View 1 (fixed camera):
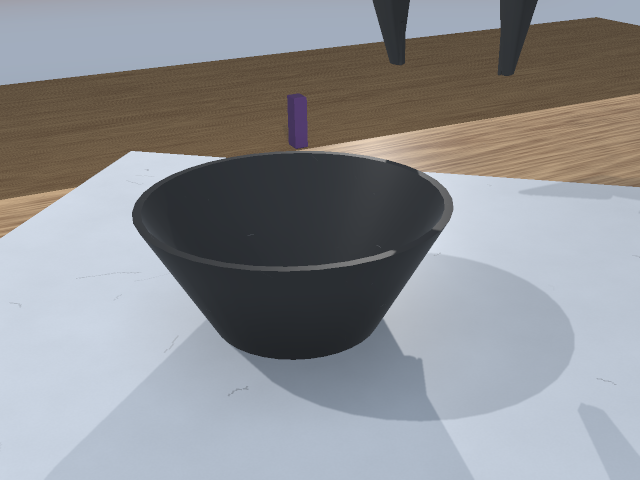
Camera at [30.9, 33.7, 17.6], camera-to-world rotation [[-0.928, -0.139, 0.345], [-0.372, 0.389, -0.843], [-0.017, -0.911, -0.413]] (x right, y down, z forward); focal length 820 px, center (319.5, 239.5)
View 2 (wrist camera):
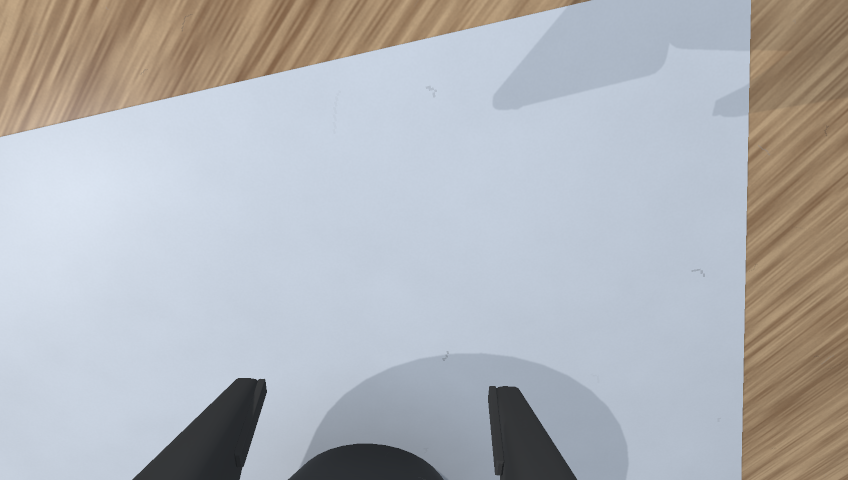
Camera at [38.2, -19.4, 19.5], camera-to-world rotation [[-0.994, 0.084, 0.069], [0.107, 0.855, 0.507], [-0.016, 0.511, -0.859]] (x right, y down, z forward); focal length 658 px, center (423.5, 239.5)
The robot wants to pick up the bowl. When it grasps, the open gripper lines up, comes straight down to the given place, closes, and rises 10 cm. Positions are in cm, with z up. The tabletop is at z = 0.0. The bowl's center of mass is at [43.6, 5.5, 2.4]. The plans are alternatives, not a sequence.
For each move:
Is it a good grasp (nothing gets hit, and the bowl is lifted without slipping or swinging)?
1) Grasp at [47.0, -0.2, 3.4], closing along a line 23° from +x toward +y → No.
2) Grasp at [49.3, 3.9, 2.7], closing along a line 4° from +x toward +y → No.
